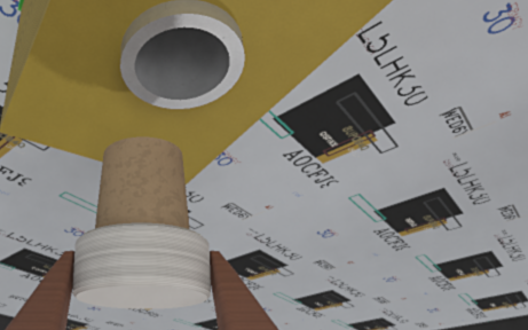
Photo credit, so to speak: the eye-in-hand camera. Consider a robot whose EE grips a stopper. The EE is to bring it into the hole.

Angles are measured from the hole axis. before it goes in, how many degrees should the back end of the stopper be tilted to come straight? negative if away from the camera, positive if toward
+8.6°
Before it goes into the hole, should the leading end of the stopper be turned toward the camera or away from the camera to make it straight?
away
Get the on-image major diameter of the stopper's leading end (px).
79 px
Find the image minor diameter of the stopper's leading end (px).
36 px
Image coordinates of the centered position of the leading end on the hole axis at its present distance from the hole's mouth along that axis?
(184, 120)
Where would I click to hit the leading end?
(143, 156)
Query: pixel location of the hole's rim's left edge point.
(134, 68)
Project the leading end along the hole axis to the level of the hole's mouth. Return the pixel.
(142, 105)
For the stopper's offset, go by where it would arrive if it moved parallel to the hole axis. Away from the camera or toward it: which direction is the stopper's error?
Away from the camera.
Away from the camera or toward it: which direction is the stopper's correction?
Toward the camera.
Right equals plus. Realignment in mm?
13 mm
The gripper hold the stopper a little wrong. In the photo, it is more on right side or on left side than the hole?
Left side
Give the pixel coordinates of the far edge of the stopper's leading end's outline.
(145, 173)
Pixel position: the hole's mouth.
(181, 66)
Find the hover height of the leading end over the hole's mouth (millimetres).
21 mm
